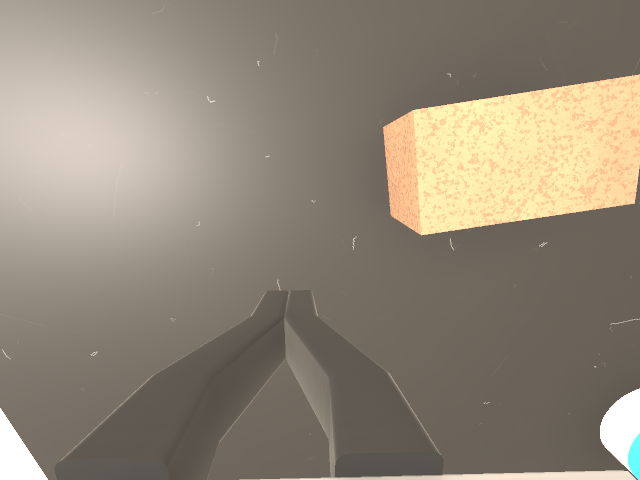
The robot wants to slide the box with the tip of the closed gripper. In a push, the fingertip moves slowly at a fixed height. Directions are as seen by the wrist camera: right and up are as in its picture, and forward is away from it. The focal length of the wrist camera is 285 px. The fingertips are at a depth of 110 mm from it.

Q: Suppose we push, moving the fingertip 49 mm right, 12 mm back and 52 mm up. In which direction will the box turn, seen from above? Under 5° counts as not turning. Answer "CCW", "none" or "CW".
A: CW
